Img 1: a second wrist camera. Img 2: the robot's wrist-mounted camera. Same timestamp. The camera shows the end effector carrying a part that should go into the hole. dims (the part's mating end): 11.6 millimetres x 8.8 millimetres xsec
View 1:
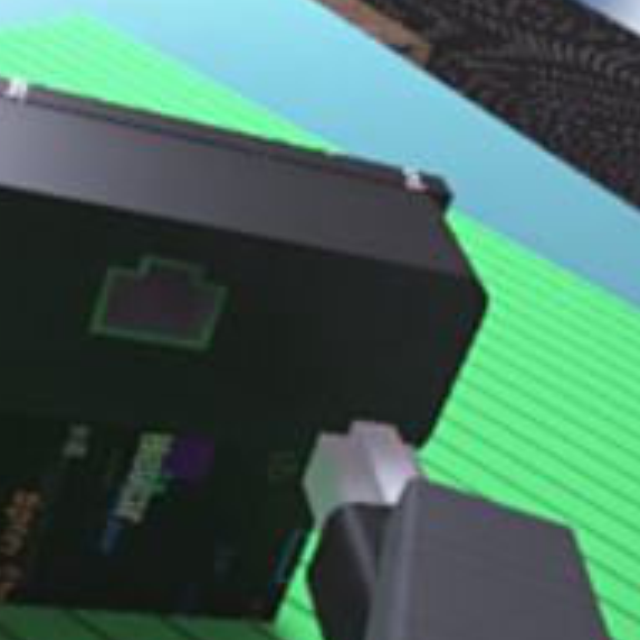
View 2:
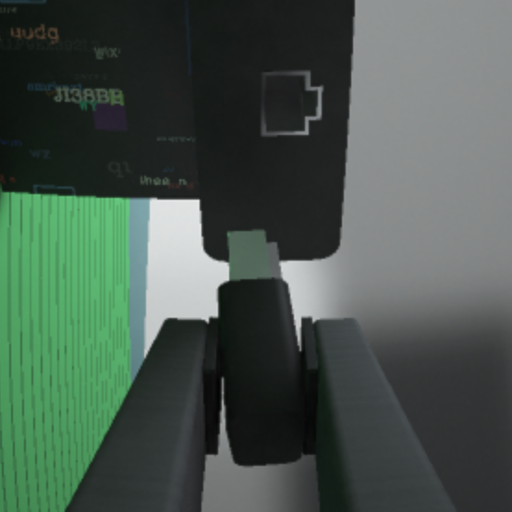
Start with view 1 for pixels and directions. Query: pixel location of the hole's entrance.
(159, 308)

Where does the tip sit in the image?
(358, 462)

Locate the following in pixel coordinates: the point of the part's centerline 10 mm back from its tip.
(380, 518)

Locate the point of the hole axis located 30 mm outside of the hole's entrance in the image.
(184, 486)

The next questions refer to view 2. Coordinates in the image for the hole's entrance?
(285, 104)

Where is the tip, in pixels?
(246, 252)

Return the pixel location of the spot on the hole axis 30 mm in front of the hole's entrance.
(296, 209)

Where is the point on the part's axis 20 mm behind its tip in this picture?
(255, 333)

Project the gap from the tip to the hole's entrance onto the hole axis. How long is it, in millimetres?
13.3 mm

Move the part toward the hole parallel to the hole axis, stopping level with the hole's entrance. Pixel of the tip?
(246, 207)

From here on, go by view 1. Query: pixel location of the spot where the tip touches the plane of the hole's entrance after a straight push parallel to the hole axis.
(334, 391)

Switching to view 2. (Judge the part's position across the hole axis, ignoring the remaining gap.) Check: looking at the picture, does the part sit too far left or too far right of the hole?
Too far left

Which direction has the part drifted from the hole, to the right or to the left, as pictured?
It has drifted to the left.

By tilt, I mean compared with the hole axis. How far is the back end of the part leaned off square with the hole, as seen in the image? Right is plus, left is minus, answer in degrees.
4°

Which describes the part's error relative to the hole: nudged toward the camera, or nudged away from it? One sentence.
It's nudged away from the camera.

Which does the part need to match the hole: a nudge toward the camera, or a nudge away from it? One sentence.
It needs a nudge toward the camera.

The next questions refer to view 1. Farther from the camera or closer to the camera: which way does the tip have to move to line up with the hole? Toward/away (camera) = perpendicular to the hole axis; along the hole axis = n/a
Closer

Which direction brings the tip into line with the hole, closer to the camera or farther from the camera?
Closer
